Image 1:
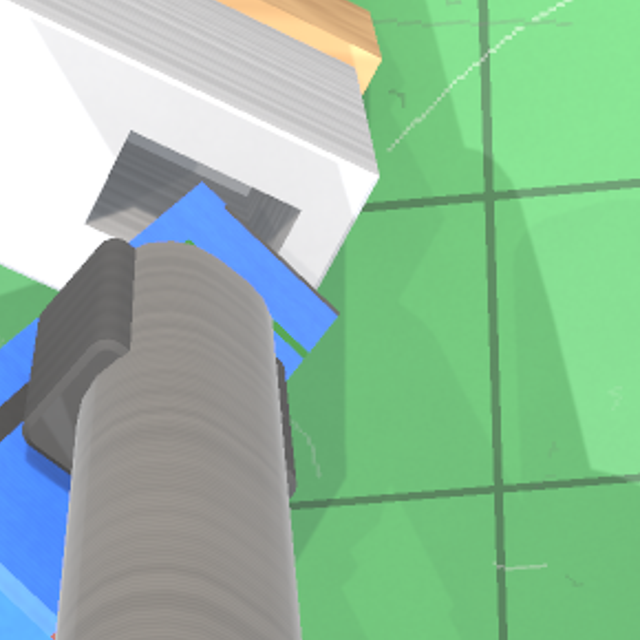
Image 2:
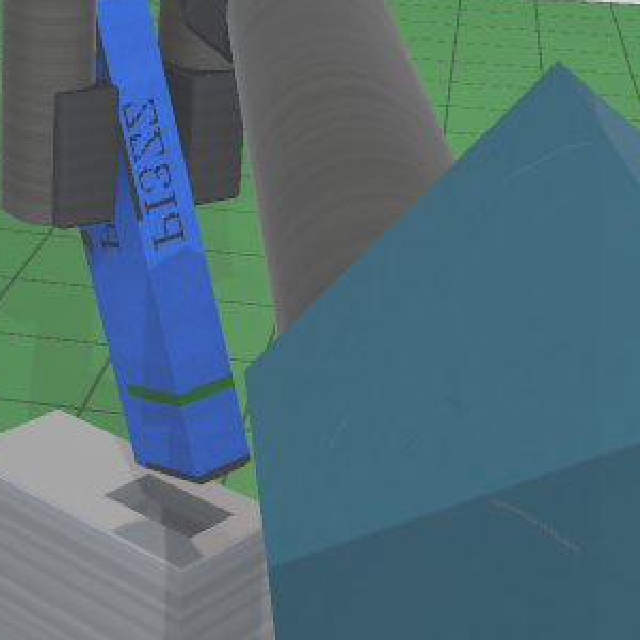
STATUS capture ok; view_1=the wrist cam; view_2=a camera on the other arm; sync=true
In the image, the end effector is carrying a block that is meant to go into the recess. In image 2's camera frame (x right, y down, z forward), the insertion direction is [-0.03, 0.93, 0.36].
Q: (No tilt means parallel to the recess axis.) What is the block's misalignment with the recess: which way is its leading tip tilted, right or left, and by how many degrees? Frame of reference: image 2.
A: Right, 15 degrees
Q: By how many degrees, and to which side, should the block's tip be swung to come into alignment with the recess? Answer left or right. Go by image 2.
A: 15 degrees, left
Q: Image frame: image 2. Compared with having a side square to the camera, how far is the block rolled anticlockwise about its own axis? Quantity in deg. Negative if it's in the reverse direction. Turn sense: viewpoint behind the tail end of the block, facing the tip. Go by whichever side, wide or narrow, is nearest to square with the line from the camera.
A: 30
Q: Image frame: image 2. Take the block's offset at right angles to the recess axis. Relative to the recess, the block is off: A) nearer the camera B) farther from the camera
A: A
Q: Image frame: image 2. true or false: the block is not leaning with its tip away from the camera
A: true
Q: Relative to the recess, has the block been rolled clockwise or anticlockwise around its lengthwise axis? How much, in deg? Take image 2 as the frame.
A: 14° clockwise
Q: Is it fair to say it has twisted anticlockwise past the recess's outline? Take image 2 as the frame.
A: No
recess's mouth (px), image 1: [192, 217]
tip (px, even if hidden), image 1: [240, 280]
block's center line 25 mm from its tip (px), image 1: [155, 367]
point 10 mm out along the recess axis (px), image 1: [192, 255]
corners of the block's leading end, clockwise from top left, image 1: [206, 193], [329, 309], [274, 366], [153, 251]
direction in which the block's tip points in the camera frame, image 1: [0.31, -0.37, 0.88]
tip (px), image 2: [193, 467]
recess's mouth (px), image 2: [168, 504]
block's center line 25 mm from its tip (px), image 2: [156, 306]
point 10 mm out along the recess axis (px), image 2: [171, 446]
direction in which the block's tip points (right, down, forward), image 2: [0.23, 0.95, 0.19]
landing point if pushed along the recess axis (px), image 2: [191, 519]
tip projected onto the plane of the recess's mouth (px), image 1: [239, 246]
